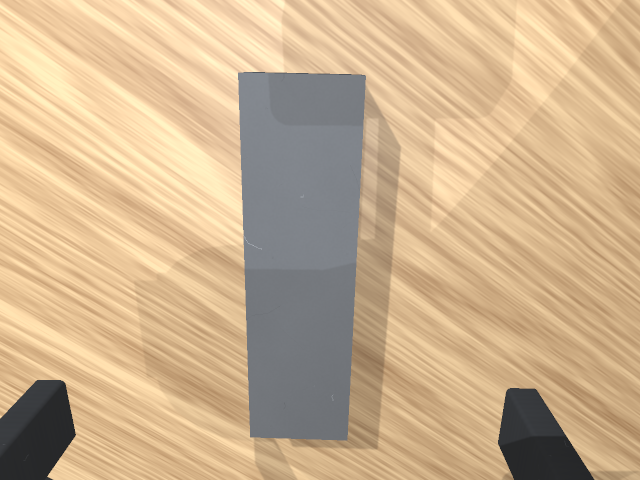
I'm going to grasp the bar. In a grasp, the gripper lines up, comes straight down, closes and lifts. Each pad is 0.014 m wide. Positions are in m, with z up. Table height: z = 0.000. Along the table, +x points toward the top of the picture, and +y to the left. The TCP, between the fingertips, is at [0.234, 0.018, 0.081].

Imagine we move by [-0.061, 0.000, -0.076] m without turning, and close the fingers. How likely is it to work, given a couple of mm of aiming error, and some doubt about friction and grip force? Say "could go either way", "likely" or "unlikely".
could go either way

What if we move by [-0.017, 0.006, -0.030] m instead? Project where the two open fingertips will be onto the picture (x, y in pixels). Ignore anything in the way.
[109, 389] and [441, 395]

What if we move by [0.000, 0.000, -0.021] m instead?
[110, 358] and [475, 364]
